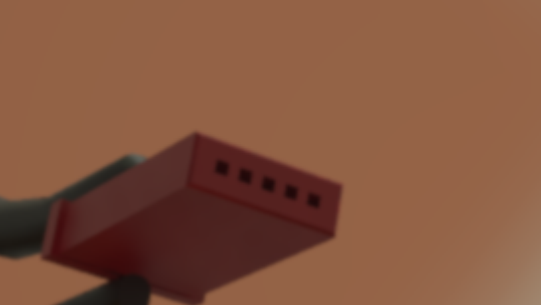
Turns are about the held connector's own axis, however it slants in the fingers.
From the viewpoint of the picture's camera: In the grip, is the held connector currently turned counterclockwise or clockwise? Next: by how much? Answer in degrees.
clockwise, 5.2°
